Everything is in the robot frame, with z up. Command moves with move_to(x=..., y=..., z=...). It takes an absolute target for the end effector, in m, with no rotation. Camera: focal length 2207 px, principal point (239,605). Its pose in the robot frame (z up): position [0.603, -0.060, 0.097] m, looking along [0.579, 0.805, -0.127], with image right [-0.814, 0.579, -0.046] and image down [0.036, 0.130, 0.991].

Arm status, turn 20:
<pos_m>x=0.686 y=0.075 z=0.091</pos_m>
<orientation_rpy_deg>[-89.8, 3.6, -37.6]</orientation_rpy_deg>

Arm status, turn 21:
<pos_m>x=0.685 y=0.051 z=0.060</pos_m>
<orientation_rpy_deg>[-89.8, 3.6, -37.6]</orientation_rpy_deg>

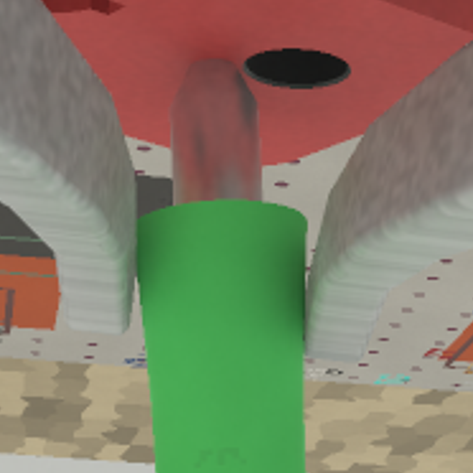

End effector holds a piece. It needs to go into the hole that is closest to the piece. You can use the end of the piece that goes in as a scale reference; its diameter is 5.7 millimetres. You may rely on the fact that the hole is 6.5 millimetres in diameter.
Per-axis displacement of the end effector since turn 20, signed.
x=-0.001 y=-0.024 z=-0.031
